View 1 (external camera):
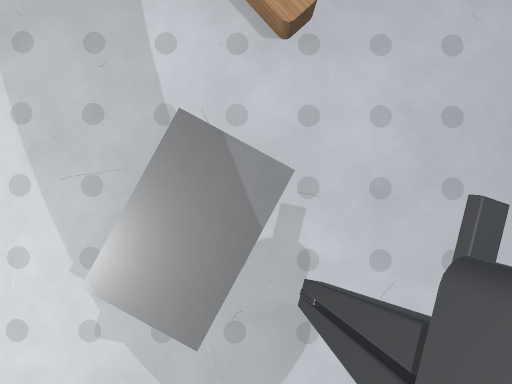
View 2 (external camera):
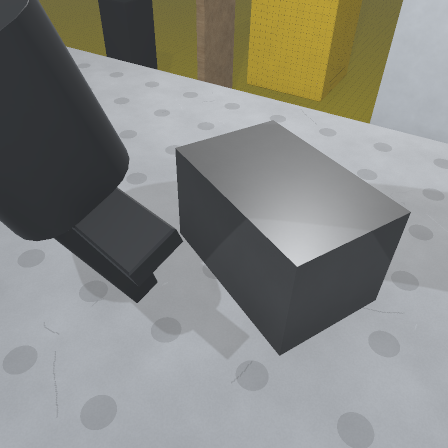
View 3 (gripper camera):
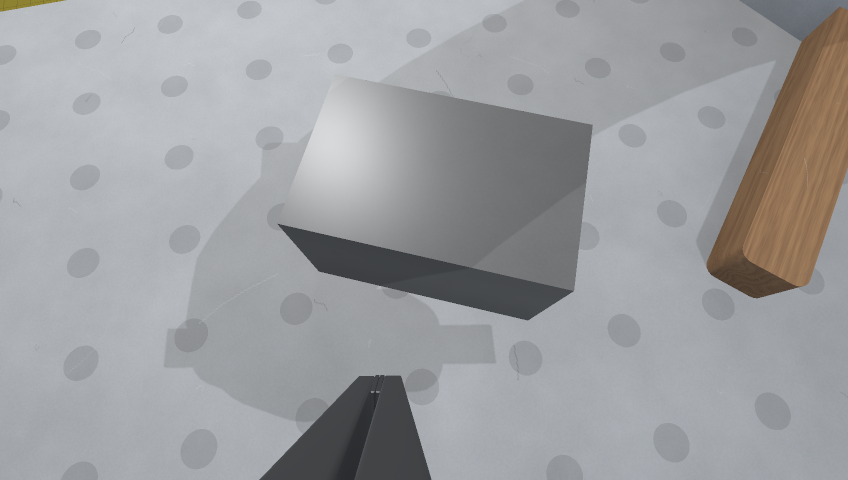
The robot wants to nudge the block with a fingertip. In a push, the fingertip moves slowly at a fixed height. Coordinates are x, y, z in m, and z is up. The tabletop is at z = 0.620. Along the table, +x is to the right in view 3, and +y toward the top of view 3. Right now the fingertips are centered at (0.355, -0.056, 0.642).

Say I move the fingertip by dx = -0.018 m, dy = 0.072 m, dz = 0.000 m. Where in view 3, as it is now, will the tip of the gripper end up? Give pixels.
(345, 218)

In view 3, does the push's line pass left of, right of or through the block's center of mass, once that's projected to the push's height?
Left of it

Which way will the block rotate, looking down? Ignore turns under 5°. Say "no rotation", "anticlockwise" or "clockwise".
clockwise

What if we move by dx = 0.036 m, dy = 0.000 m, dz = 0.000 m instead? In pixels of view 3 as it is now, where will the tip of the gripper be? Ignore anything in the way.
(474, 392)

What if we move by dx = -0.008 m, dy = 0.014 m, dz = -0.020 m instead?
(368, 358)

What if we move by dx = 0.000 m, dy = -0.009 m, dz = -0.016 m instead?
(383, 414)

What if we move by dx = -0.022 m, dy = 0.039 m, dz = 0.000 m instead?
(329, 292)
